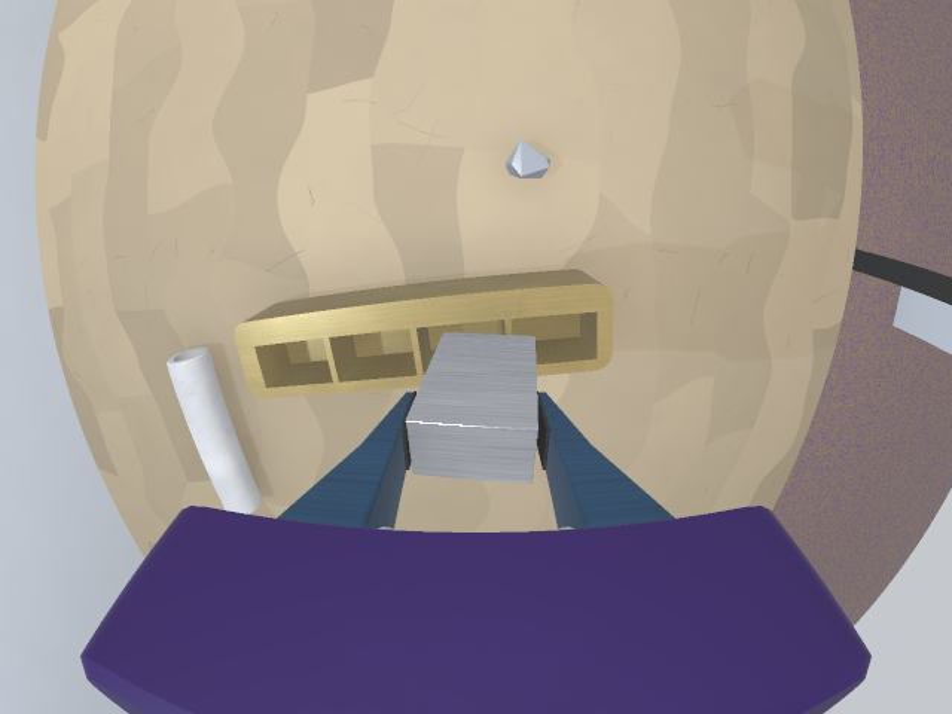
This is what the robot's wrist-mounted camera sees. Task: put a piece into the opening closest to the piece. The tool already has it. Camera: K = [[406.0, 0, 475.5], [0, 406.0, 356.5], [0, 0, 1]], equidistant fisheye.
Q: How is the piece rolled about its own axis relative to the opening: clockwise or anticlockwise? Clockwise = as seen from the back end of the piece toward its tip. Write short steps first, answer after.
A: Across its tip, its midline runs from [444, 354] to [533, 359]
Matched to the opening, that would run from [445, 358] to [533, 355]
So it's rolled about 6° clockwise
Answer: Clockwise
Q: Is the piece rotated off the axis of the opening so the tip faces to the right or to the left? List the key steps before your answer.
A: Tip at [488, 356]
50 mm back along its center line: [477, 421]
If it were straight, that would be at [492, 407]
The difference has a component of 15.4 px to the left
At about 2.77 px/mm, that's 15.4 / 2.77 = 5.6 mm
Its back end leans asin(5.6 / 50) = 6° that way, so its tip points to the right
Answer: Right
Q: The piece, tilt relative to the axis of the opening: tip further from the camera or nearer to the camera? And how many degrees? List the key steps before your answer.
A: Tip at [488, 356]
50 mm back along its center line: [477, 421]
If it were straight, that would be at [492, 407]
The difference has a component of 14.4 px further from the camera
At about 2.41 px/mm, that's 14.4 / 2.41 = 6.0 mm
Its back end leans asin(6.0 / 50) = 7° that way, so its tip points nearer to the camera
Answer: 7° nearer
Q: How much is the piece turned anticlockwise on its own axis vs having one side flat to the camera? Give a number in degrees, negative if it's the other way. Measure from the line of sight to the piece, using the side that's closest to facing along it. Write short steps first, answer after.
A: Across its tip, its midline runs from [444, 354] to [533, 359]
Square to the camera, that would run from [444, 349] to [532, 364]
So it's rolled about 8° anticlockwise
Answer: 8
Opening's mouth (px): [462, 348]
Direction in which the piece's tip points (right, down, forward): [0.11, -0.47, 0.88]
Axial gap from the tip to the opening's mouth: 13.0 mm
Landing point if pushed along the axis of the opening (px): [488, 347]
